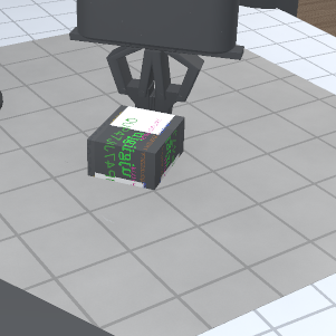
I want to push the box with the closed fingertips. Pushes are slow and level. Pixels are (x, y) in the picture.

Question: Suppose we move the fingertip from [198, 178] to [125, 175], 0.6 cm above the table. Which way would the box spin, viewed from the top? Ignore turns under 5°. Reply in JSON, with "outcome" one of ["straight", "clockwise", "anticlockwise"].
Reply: {"outcome": "clockwise"}
